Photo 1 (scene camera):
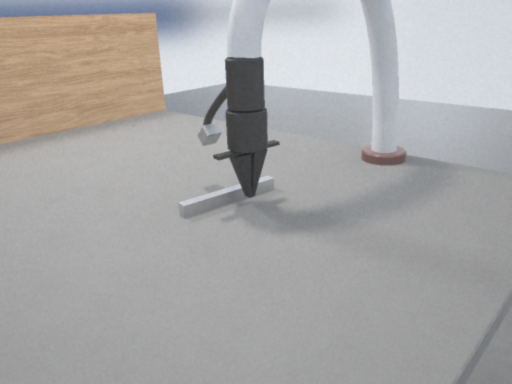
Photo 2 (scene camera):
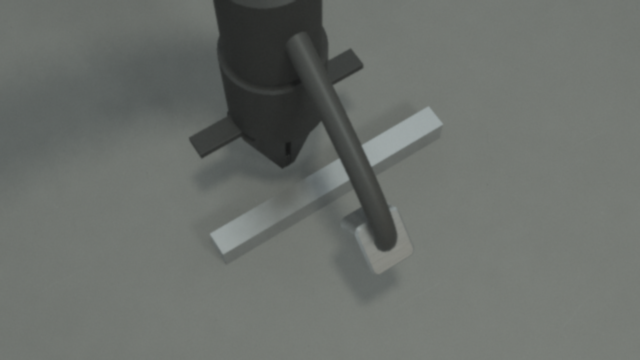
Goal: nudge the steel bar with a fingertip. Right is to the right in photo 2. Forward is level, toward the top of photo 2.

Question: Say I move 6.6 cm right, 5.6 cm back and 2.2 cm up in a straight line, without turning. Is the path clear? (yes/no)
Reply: no
